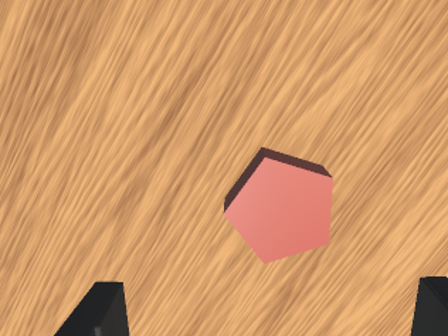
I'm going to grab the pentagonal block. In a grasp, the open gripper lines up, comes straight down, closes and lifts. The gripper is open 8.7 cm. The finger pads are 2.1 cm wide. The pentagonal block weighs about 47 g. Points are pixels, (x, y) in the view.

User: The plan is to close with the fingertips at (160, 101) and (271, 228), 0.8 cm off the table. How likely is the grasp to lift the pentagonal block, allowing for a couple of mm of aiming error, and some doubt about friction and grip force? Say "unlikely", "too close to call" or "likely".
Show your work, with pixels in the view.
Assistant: Way in: a finger hits the pentagonal block at (290, 230).
Answer: unlikely
